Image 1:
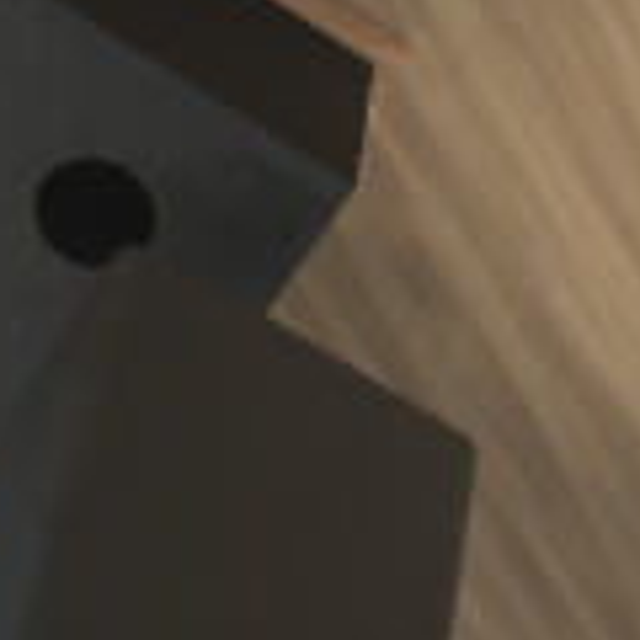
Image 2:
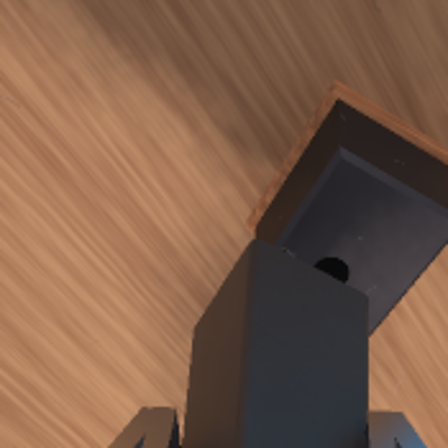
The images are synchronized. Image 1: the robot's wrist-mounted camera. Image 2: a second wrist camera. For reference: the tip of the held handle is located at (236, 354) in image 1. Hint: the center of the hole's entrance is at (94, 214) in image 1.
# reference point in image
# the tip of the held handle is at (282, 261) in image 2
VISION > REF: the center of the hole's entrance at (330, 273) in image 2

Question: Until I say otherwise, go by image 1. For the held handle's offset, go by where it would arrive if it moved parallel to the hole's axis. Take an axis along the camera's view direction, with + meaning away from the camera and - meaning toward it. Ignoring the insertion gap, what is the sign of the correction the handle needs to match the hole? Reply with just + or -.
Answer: -
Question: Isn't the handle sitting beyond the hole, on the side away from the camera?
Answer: Yes
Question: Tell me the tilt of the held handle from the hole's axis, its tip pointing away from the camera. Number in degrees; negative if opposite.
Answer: 0
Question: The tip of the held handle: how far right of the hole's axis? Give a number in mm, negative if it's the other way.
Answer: 9.8
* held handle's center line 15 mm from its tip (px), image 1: (207, 484)
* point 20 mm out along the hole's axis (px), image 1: (40, 375)
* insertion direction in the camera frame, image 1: [-0.05, -0.55, 0.83]
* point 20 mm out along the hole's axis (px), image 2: (331, 340)
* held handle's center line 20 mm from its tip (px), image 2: (278, 331)
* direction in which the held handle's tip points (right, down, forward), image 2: [0.03, -0.69, 0.72]
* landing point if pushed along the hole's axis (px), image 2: (283, 245)
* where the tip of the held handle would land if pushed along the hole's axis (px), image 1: (244, 313)
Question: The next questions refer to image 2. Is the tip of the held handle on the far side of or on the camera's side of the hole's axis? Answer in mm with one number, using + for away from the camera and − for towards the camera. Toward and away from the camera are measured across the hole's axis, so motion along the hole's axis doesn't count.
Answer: -5.8
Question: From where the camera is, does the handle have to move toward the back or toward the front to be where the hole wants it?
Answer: back
